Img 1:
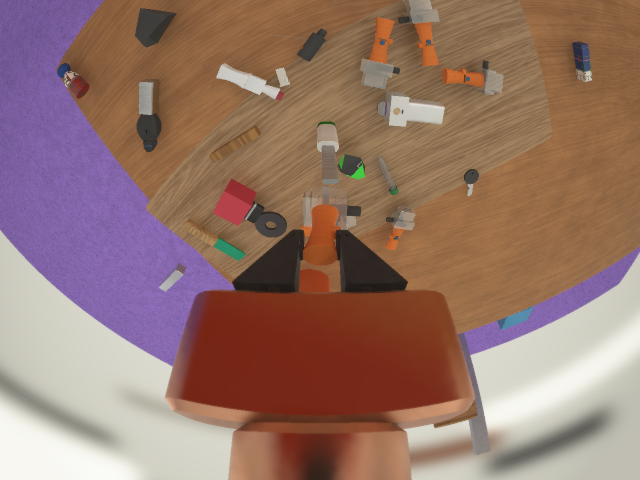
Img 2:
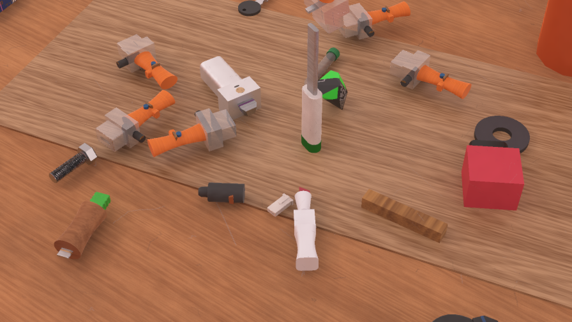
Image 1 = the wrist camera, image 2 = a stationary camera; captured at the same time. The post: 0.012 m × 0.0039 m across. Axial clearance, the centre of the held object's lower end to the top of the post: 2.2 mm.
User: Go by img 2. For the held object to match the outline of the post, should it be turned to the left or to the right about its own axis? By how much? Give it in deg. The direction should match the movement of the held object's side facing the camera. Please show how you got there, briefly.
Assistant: Across its leading end, its midline runs from (320, 25) to (336, 17)
Matched to the post, that would run from (320, 25) to (336, 17)
So it's rolled about 0°
So: 0 degrees

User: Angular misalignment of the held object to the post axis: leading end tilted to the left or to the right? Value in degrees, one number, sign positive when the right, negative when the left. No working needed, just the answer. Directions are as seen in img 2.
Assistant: 6

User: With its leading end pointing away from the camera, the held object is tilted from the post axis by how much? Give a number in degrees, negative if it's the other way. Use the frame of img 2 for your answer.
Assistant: 9

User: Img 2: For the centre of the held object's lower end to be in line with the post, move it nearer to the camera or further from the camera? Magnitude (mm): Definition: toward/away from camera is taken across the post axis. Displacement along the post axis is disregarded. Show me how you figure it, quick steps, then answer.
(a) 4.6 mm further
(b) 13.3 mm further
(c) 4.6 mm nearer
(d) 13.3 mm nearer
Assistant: Img 2: leading end at (328, 21), post at (313, 27)
Img 1: leading end at (327, 196), post at (330, 181)
Let g be the gap along the axis, d the offset away from img 2's camera, and s the offset to the right in img 2
s ≈ 11.0 mm
In img 2 it looks 4.5 mm out along the axis: 0.81 g + 0.59 d - 0.01 s = 4.5
In img 1 it looks -3.2 mm across the axis (right is positive): 0.78 d - 0.62 s = -3.2
Solving: g = 2.3 mm, d = 4.6 mm
So: c

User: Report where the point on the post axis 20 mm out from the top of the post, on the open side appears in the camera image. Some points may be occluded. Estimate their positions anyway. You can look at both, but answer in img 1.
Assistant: (331, 197)

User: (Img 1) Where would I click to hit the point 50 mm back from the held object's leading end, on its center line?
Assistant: (322, 232)

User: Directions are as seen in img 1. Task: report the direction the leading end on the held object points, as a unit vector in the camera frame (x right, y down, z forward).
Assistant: [0.07, -0.55, 0.83]

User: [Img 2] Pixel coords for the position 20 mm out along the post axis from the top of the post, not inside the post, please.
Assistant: (313, 4)

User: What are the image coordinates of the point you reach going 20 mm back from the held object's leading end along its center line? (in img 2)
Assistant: (325, 1)

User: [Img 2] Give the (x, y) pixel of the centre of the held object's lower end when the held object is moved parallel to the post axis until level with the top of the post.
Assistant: (328, 23)

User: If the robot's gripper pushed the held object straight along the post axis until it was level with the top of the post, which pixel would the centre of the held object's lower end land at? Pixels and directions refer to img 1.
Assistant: (326, 195)
